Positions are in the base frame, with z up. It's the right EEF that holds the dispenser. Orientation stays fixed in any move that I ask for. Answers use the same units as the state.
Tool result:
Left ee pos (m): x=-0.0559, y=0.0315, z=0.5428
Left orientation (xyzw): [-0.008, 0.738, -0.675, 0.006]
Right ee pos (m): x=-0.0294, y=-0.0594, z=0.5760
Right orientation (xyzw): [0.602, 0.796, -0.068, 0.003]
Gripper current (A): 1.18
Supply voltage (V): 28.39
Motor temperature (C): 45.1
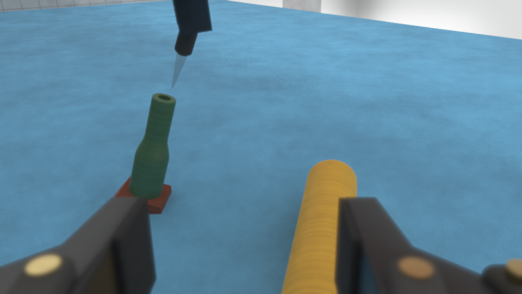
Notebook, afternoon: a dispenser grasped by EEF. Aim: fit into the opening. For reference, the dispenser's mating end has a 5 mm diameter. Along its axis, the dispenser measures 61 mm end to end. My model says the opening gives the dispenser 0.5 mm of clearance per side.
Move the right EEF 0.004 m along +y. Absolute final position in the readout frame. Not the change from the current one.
x=-0.0294, y=-0.0554, z=0.5760
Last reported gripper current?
1.18 A
